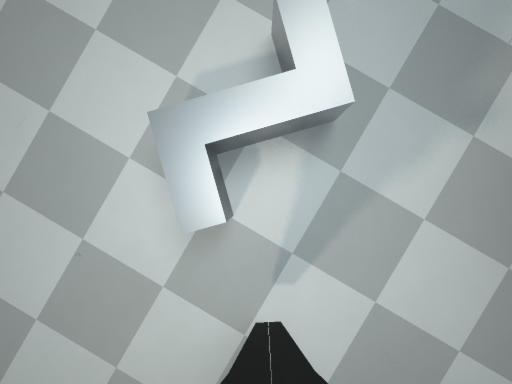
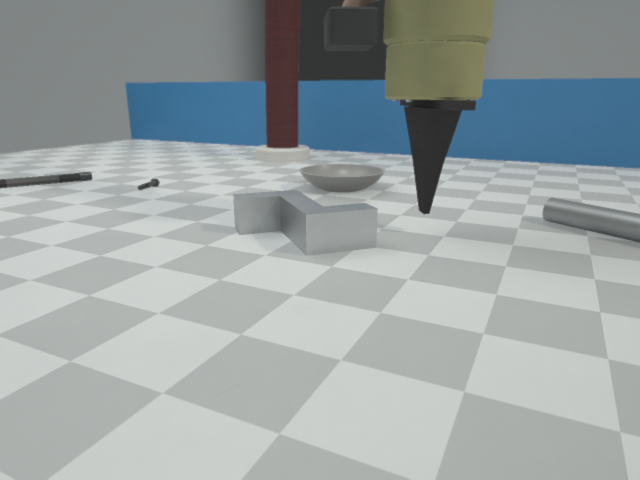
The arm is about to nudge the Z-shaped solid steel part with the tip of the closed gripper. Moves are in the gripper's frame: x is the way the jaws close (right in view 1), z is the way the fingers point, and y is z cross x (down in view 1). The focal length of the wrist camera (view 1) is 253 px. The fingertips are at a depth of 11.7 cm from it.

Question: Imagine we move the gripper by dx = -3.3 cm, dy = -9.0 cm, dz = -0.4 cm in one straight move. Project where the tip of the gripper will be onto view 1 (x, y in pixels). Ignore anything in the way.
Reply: (183, 133)

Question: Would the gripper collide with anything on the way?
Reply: Yes
